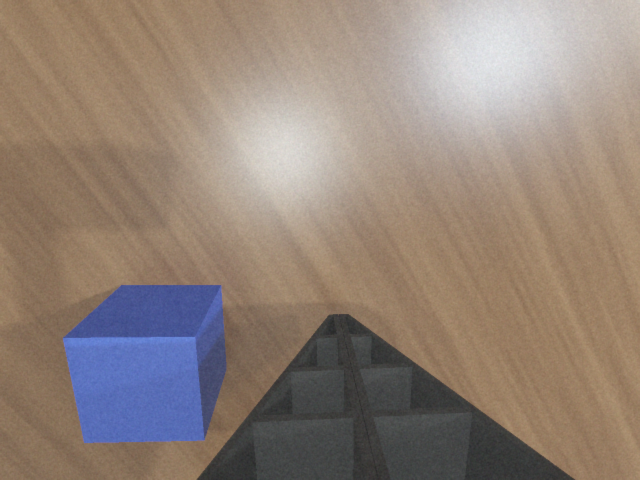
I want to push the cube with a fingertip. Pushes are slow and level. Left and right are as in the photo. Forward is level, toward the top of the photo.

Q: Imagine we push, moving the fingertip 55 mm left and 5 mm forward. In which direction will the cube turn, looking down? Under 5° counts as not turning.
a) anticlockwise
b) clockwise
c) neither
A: a

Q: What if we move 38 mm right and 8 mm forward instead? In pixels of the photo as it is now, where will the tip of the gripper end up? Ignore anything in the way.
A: [447, 308]

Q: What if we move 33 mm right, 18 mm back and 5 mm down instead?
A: [422, 363]
